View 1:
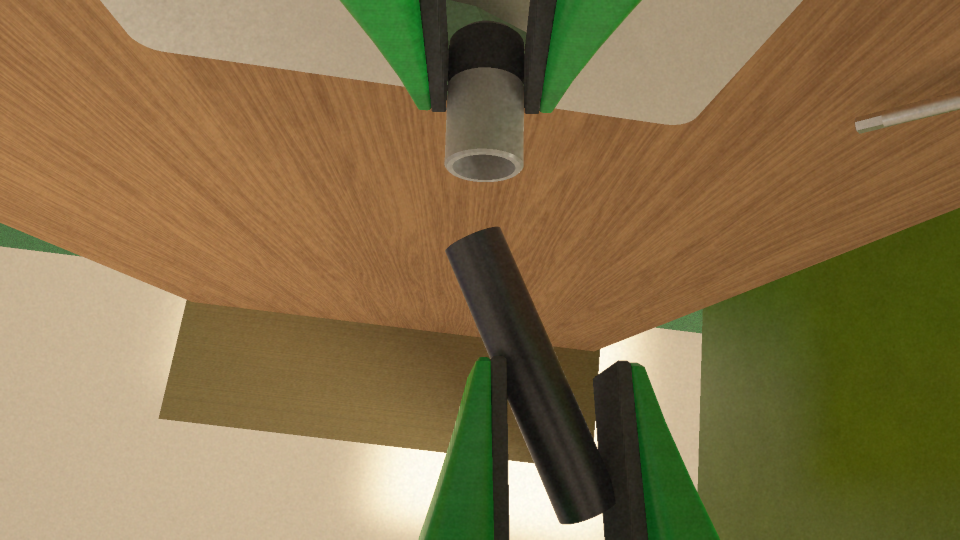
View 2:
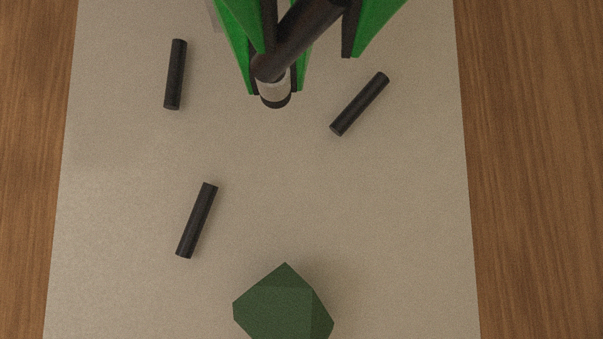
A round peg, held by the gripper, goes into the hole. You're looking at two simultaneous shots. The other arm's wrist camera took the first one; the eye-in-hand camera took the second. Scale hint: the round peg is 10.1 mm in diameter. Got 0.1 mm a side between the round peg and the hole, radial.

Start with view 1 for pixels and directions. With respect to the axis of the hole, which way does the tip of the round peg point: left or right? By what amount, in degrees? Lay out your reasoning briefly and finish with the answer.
Tip at [473, 240]
30 mm back along its center line: [545, 408]
If it were straight, that would be at [468, 424]
The difference has a component of 77.8 px right
At about 6.31 px/mm, that's 77.8 / 6.31 = 12.3 mm
Its tail end leans asin(12.3 / 30) = 24° that way, so its tip points left
=> Left, 24°
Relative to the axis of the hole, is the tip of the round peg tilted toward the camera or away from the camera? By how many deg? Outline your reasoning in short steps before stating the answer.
If it were straight, the round peg would be seen about 74° from end-on
It's seen about 78° from end-on
Its tail end leans 78 - 74 = 4° away from the camera, so its tip points toward the camera
=> Toward, 4°
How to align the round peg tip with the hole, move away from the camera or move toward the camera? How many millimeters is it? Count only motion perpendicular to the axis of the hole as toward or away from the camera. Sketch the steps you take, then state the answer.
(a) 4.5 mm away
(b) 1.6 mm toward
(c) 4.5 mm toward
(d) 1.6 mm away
View 1: tip at [473, 240], hole at [483, 168]
View 2: tip at [265, 68], hole at [271, 69]
Let g be the gap along the axis, d the offset away from view 1's camera, and s the offset to the right in view 1
s ≈ -1.5 mm
In view 1 it looks 12.0 mm out along the axis: 0.92 g + 0.4 d = 12.0
In view 2 it looks 0.9 mm out along the axis: 0.43 g - 0.9 d - 0.09 s = 0.9
Solving: g = 11.1 mm, d = 4.5 mm
=> c
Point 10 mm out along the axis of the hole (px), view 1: [482, 225]
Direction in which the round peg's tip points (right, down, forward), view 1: [-0.39, -0.91, 0.15]
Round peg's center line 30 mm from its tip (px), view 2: [304, 22]
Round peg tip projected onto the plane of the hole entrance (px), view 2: [268, 82]
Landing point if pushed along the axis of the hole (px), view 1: [474, 178]
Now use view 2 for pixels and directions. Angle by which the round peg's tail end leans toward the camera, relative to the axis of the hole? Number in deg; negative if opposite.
7
